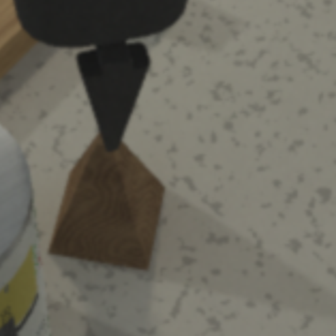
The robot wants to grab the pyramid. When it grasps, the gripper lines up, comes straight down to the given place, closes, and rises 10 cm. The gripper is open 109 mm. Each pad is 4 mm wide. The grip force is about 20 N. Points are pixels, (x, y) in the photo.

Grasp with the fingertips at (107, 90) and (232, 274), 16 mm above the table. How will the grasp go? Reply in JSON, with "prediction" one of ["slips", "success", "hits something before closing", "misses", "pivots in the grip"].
{"prediction": "misses"}
